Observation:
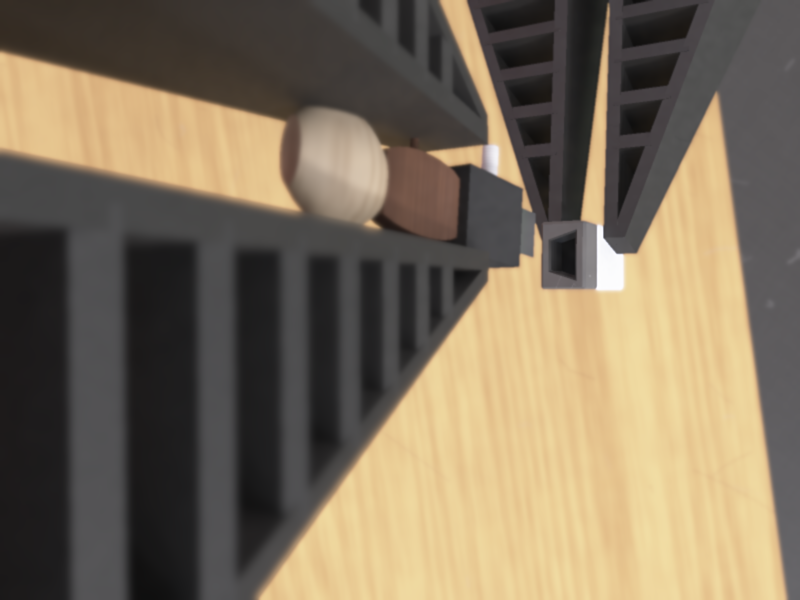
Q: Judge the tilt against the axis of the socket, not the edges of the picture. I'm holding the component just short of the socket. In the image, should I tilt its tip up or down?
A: Up
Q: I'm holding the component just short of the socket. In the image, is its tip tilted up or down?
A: Down
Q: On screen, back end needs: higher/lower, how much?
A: Lower, 5°
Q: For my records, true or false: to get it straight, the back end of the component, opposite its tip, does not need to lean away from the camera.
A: True
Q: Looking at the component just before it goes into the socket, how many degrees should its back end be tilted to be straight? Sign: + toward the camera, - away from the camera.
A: +9°
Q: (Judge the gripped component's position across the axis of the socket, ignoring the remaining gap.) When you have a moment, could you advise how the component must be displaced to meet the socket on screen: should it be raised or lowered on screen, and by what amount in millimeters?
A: Lowered, 2 mm
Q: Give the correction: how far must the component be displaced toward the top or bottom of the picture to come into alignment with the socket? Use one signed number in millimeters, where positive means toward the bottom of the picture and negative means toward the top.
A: +2 mm
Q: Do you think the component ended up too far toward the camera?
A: No
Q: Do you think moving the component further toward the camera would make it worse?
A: No
